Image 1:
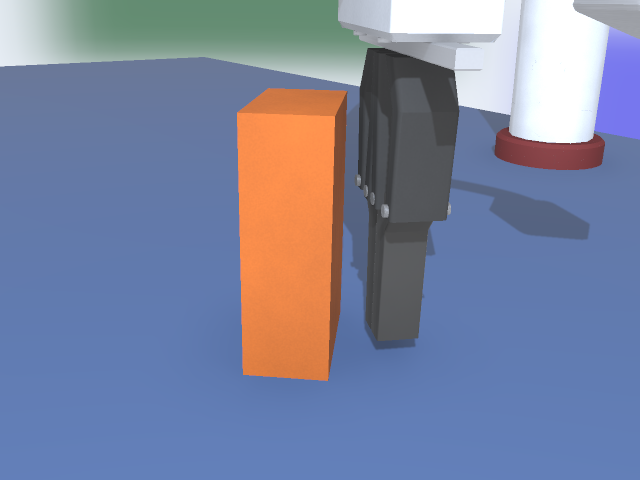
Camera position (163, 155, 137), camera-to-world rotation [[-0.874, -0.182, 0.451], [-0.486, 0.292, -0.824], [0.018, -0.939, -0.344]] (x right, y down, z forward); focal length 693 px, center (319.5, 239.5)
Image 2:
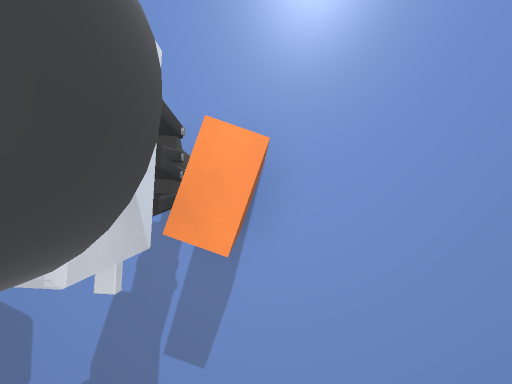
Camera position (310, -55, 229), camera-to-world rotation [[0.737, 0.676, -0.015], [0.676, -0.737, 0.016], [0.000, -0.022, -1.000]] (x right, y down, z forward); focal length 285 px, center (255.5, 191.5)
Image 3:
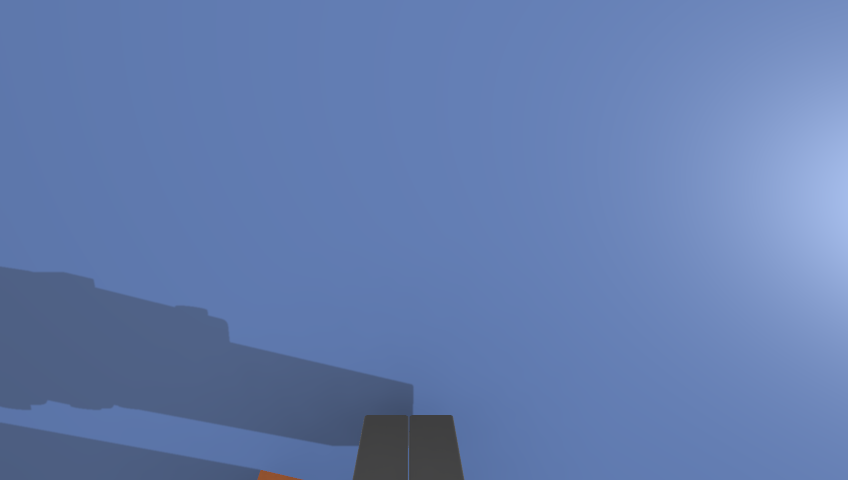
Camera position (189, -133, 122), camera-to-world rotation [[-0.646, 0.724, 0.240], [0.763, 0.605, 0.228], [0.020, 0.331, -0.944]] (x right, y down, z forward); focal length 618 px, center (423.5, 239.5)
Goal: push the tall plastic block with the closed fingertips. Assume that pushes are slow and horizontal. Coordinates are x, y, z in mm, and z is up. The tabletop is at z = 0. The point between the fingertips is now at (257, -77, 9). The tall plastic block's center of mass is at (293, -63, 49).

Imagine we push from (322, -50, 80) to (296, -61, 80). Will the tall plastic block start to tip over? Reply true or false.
true
